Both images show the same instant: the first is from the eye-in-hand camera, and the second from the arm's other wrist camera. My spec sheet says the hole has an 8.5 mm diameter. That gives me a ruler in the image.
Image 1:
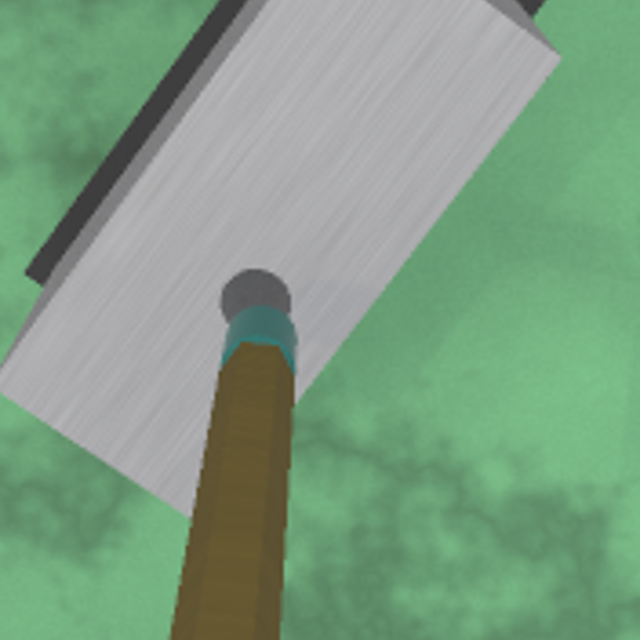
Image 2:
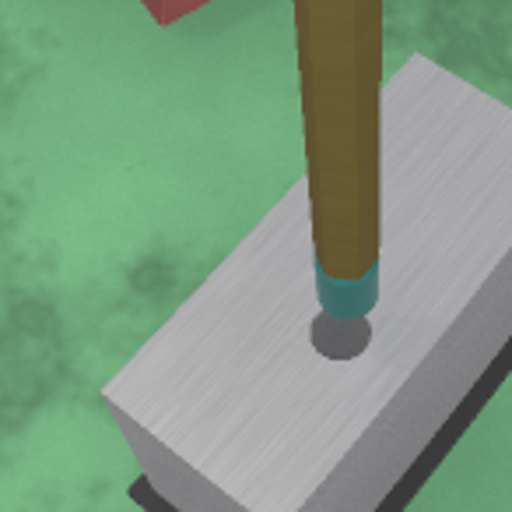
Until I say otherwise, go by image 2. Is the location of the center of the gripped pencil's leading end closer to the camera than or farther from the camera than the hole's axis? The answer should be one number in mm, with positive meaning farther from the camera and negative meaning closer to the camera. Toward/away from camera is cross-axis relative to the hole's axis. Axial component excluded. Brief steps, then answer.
Image 2: leading end at [348, 295], hole at [340, 332]
Image 1: leading end at [261, 336], hole at [255, 302]
Let g be the gap along the axis, d the offset away from image 2's camera, and s the offset to the right in image 2
s ≈ 1.2 mm
In image 2 it looks 4.8 mm out along the axis: 0.4 g + 0.92 d - 0.01 s = 4.8
In image 1 it looks 3.6 mm out along the axis: 0.32 g - 0.93 d - 0.2 s = 3.6
Solving: g = 12.0 mm, d = 0.0 mm
=> 0.0
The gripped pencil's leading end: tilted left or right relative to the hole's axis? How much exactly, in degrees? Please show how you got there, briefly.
Leading end at [348, 295]
50 mm back along its center line: [339, 73]
If it were straight, that would be at [339, 73]
The difference has a component of 0.0 px left
At about 10.4 px/mm, that's 0.0 / 10.4 = 0.0 mm
Its back end leans asin(0.0 / 50) = 0° that way
=> 0 degrees
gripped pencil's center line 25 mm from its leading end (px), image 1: [251, 423]
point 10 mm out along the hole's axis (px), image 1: [251, 330]
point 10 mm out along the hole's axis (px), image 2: [338, 302]
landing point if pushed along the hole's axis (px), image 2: [349, 332]
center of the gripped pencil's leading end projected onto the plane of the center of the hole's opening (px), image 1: [266, 302]
